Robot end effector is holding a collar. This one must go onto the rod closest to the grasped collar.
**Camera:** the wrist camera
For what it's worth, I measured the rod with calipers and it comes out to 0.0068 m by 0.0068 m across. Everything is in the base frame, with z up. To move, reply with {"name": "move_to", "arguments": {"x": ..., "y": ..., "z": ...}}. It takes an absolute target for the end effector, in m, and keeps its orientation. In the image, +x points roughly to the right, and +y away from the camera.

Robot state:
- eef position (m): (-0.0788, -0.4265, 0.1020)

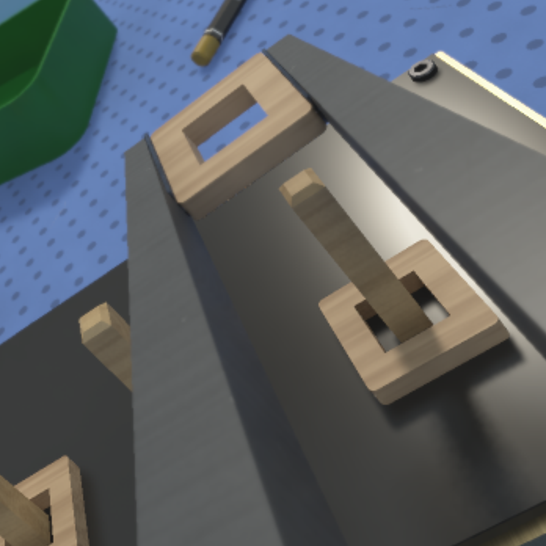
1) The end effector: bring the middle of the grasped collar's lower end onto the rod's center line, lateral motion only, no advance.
{"name": "move_to", "arguments": {"x": -0.0753, "y": -0.4266, "z": 0.1020}}
